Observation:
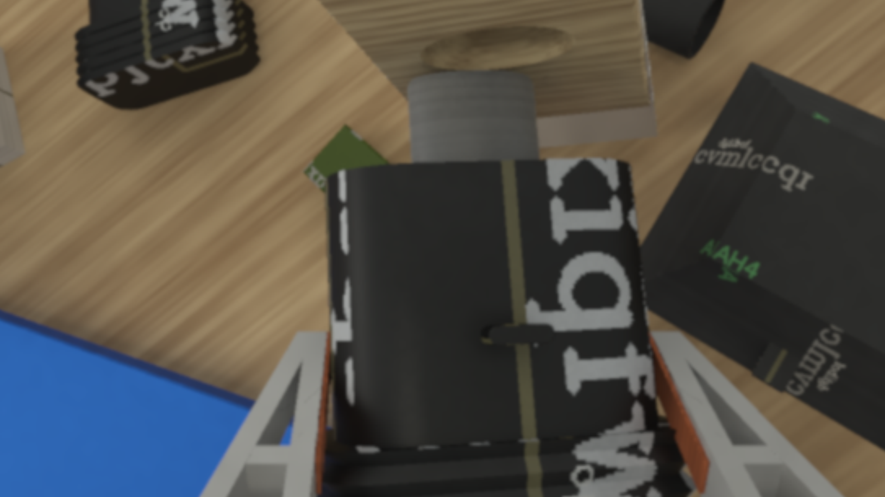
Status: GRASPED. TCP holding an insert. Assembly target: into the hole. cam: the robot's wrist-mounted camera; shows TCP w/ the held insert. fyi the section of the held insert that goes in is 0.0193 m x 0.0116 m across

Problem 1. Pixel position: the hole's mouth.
(496, 49)
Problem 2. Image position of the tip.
(470, 80)
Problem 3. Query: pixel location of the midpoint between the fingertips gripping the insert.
(487, 345)
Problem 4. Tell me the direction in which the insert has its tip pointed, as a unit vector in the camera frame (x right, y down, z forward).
[-0.05, -0.98, 0.22]
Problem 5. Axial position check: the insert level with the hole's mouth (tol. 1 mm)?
yes
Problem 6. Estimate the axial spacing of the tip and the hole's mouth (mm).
1.0
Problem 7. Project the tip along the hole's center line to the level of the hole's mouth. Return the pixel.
(469, 74)
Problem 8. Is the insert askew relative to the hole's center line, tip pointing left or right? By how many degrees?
2 deg left
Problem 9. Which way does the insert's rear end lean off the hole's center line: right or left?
right
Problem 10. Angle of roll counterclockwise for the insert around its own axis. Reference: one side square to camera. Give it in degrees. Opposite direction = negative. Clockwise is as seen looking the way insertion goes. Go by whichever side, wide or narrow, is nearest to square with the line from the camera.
-14
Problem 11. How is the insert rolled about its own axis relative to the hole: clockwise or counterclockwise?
clockwise
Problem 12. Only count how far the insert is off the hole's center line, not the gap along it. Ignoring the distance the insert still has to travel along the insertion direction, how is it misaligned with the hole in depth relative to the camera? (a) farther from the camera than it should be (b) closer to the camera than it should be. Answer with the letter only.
a
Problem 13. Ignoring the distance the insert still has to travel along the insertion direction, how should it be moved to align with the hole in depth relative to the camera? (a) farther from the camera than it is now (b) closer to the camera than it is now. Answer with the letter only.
b
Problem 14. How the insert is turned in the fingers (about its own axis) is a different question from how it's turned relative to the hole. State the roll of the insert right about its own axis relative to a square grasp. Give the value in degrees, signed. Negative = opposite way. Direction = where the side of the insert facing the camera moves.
7
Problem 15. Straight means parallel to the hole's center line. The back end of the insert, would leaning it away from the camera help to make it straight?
No
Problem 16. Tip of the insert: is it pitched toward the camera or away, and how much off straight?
Toward, 7°
